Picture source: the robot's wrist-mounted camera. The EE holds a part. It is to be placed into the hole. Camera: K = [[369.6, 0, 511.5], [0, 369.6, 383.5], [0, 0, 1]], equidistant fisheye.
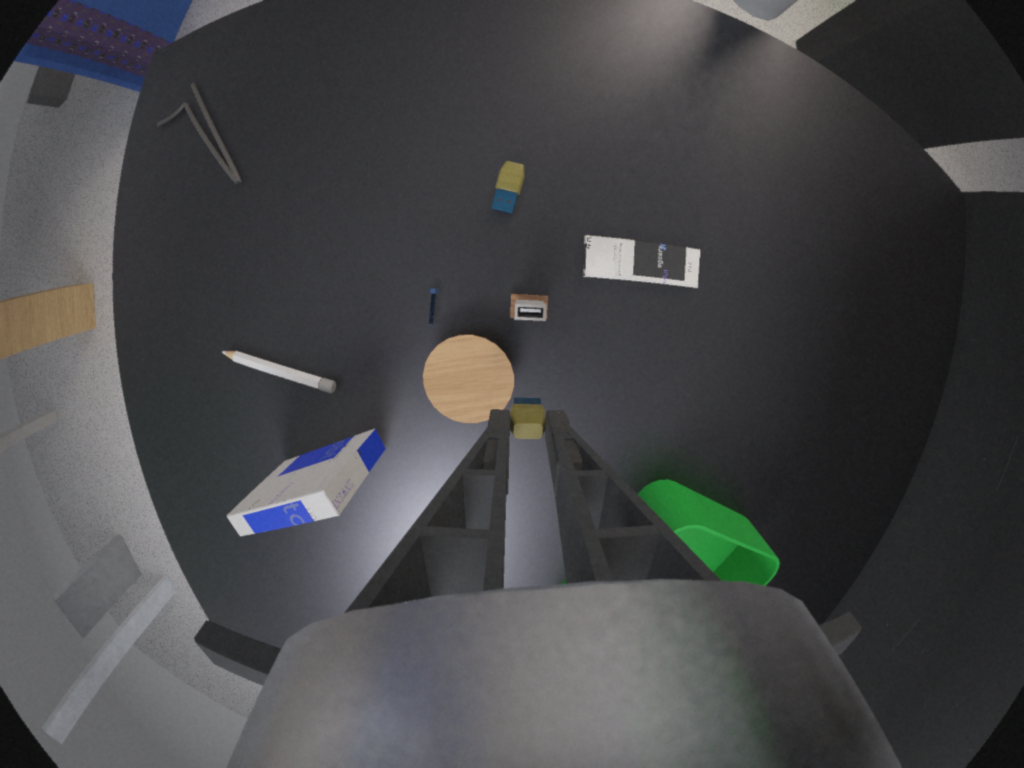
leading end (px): (527, 402)
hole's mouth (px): (530, 312)
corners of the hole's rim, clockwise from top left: (517, 306), (543, 308), (542, 318), (517, 316)
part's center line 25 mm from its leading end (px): (527, 426)
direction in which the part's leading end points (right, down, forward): [0.02, -0.33, 0.94]
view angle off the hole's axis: 6 degrees
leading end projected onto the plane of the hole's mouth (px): (526, 385)
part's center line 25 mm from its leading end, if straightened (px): (528, 424)

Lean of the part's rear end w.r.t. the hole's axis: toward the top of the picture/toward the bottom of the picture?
down

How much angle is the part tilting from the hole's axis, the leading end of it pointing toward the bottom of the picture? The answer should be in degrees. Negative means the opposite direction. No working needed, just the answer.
-2

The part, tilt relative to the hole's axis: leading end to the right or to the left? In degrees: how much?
0 degrees

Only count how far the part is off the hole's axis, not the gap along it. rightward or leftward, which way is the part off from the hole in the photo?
leftward

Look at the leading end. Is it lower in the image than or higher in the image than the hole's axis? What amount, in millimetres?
lower, 37 mm
